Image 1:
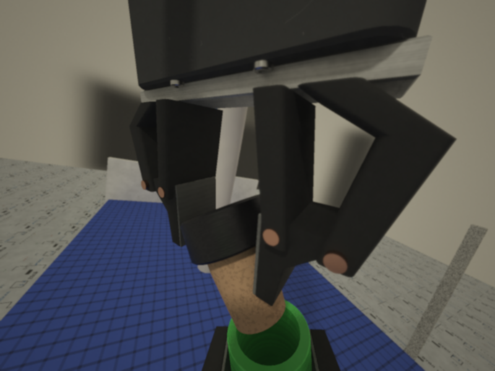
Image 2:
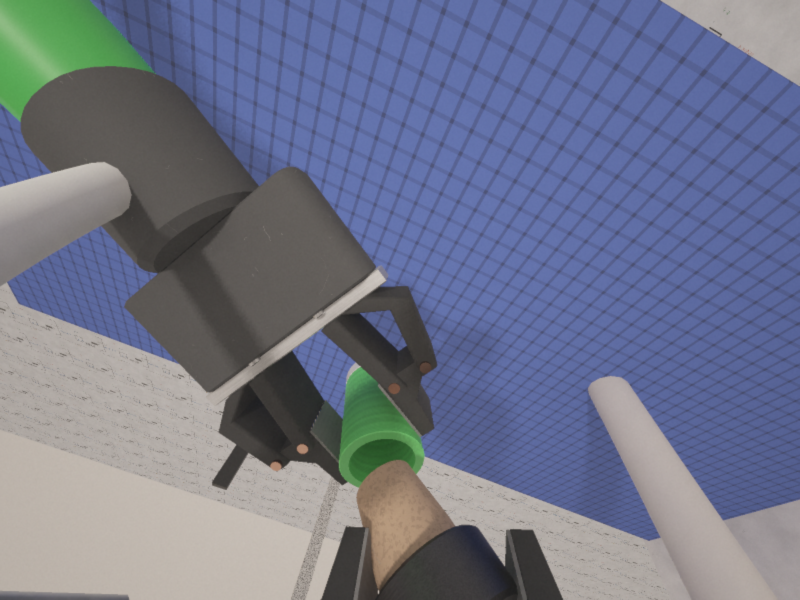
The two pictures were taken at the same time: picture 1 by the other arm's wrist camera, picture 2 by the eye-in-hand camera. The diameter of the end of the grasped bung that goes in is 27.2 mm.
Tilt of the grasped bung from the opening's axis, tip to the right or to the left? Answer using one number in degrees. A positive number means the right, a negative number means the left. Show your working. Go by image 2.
Tip at (384, 484)
30 mm back along its center line: (429, 578)
If it were straight, that would be at (391, 595)
The difference has a component of 39.6 px to the right
At about 3.61 px/mm, that's 39.6 / 3.61 = 11.0 mm
Its rear end leans asin(11.0 / 30) = 22° that way, so its tip points to the left
=> -22
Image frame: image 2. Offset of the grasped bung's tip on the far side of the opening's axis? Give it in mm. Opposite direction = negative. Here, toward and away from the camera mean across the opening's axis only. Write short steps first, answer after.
Image 2: tip at (384, 484), opening at (382, 463)
Image 1: tip at (260, 311), opening at (267, 327)
Let g be the gap along the axis, d the offset away from image 2's camera, and s the offset to the right in image 2
s ≈ 0.2 mm
In image 2 it looks 6.8 mm out along the axis: 0.81 g + 0.59 d = 6.8
In image 1 it looks -2.4 mm across the axis (right is positive): 0.64 d - 0.77 s = -2.4
Solving: g = 11.0 mm, d = -3.5 mm
=> -3.5
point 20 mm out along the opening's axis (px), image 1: (263, 287)
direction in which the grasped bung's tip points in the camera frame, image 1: [0.35, 0.93, -0.11]
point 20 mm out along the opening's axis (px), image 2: (386, 516)
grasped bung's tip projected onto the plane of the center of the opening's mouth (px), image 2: (382, 457)
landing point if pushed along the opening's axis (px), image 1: (262, 334)
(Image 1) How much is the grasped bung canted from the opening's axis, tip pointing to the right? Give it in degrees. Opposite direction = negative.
+15
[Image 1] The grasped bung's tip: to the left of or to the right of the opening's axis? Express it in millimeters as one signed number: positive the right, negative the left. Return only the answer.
-2.4
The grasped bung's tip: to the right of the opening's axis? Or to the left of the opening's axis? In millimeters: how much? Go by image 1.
2.4 mm left
